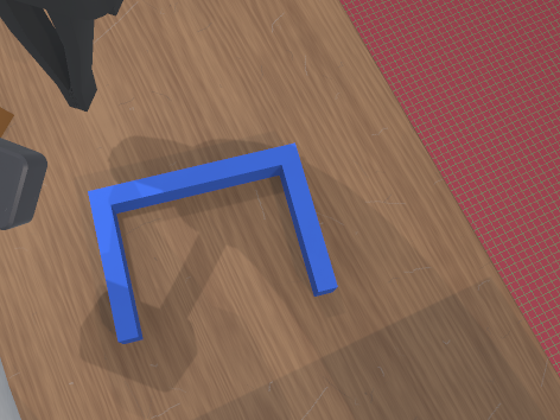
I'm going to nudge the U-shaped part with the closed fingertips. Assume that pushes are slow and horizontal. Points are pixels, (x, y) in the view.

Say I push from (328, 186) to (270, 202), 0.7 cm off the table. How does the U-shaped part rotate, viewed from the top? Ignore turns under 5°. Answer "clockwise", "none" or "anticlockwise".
none
